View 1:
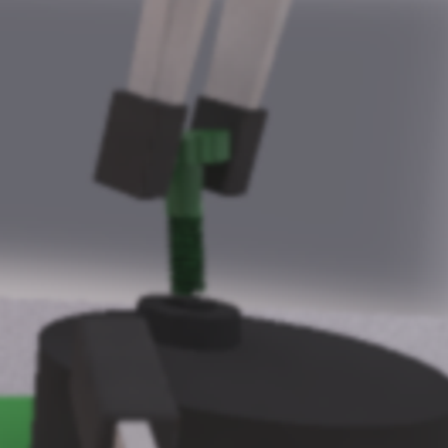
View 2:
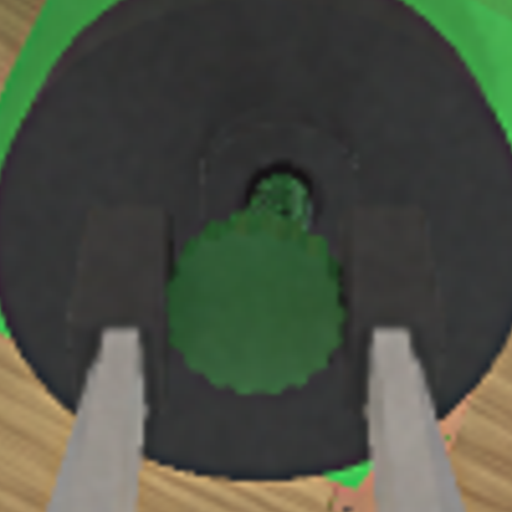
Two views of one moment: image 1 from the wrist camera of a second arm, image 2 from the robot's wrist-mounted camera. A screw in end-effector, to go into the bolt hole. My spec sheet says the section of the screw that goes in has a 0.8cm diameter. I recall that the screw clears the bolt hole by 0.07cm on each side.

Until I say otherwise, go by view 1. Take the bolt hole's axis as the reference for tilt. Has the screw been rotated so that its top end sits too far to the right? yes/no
no
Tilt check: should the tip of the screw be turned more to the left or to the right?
left
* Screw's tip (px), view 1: [187, 290]
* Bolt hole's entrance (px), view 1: [189, 304]
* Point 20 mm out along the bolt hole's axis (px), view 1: [197, 211]
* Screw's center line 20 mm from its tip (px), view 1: [183, 197]
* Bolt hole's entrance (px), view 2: [280, 199]
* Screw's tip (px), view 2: [281, 203]
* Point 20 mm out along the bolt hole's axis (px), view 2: [284, 270]
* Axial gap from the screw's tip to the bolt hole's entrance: 2.7 mm
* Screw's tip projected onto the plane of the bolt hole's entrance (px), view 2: [281, 194]
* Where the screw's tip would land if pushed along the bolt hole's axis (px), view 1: [186, 303]
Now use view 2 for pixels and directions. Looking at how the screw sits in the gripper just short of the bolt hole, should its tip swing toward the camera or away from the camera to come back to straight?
Its tip should swing 5° toward the camera.
